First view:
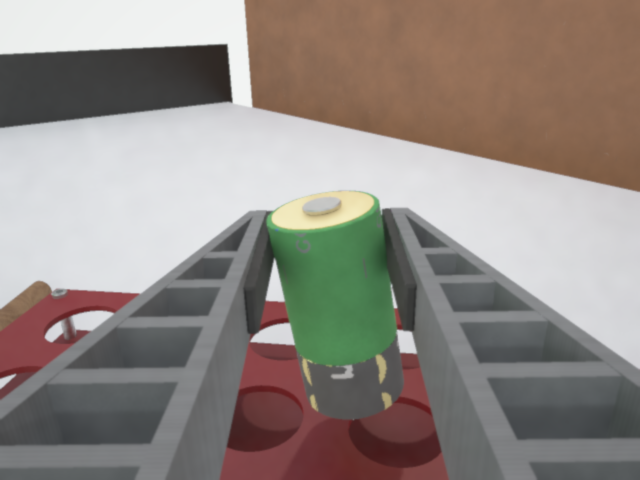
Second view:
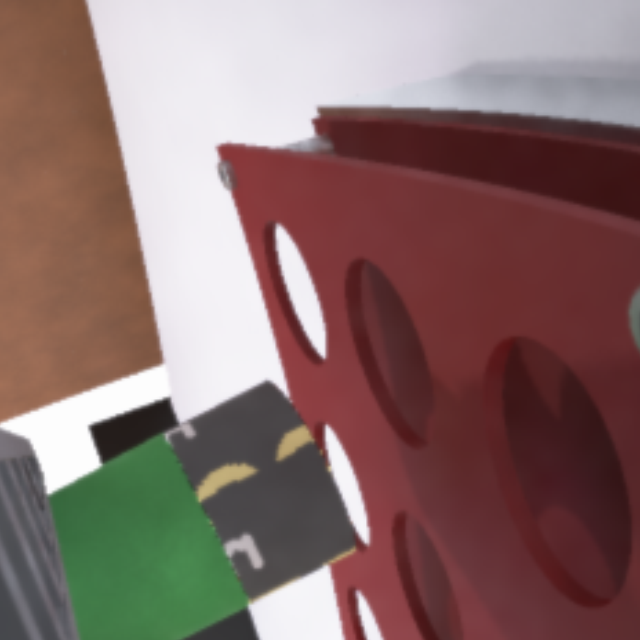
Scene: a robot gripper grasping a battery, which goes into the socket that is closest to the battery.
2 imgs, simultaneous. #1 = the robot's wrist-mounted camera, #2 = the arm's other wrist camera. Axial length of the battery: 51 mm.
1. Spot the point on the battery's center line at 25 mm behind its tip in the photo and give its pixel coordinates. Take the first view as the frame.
(339, 303)
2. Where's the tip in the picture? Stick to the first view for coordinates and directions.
(354, 385)
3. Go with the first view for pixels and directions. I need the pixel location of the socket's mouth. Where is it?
(397, 428)
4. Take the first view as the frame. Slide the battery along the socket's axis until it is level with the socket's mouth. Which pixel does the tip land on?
(354, 426)
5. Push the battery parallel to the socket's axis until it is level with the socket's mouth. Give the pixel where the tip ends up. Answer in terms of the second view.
(404, 432)
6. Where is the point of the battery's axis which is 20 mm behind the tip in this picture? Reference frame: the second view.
(182, 531)
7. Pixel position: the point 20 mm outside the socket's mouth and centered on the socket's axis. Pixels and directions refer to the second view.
(250, 400)
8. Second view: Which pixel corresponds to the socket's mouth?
(387, 354)
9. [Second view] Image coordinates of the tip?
(312, 464)
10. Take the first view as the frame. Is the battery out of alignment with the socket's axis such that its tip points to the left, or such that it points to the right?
right
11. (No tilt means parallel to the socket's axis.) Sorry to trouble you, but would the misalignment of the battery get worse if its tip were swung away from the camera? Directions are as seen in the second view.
No
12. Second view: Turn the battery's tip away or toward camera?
away
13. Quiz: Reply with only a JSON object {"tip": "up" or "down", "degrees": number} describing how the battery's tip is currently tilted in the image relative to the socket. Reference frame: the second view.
{"tip": "up", "degrees": 8.1}
